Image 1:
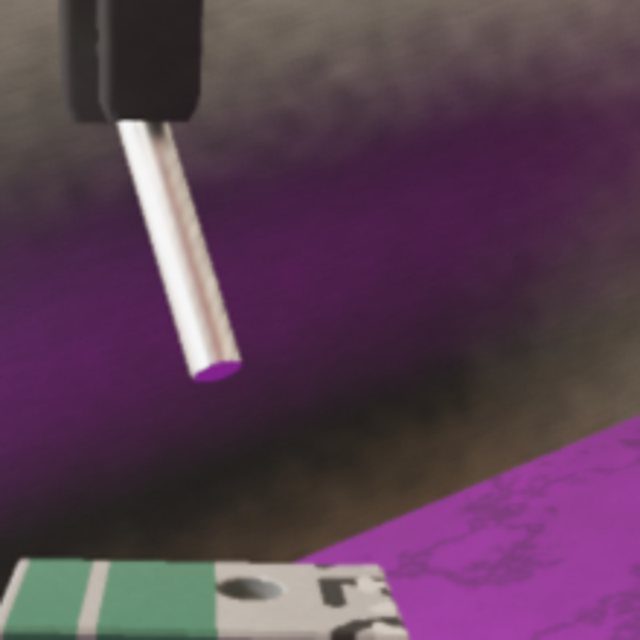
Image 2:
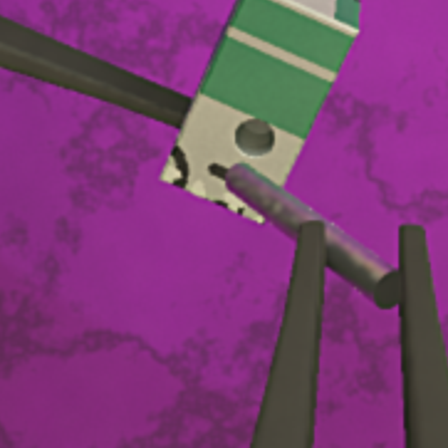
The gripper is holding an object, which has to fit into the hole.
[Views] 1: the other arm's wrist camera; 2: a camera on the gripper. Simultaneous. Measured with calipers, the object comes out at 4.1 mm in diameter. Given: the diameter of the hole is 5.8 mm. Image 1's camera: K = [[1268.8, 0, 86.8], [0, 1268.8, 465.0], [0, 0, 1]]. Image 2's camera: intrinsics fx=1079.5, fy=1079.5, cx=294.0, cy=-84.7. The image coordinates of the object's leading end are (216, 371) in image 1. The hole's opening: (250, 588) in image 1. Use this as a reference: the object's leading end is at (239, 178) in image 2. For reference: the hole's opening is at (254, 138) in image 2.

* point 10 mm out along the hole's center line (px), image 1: (252, 476)
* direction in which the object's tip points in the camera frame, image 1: [0.24, 0.93, -0.29]
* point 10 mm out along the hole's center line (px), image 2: (246, 169)
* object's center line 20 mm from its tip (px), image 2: (324, 241)
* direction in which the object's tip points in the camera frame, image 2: [-0.51, -0.14, 0.85]
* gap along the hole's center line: 19 mm
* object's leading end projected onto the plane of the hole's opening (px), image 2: (255, 116)
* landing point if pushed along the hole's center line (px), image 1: (213, 592)

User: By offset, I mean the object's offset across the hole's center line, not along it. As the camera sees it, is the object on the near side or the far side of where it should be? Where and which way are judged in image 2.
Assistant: the near side

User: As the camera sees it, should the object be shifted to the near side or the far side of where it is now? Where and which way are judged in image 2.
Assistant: the far side

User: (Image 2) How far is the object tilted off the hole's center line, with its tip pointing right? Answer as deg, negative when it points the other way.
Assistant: -33

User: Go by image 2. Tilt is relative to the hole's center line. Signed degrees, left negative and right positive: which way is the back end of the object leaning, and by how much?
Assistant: +33°

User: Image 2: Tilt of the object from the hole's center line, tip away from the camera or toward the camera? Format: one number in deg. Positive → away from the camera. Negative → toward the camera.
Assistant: 12

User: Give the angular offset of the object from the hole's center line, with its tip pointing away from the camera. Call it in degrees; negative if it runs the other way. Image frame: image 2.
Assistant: 12
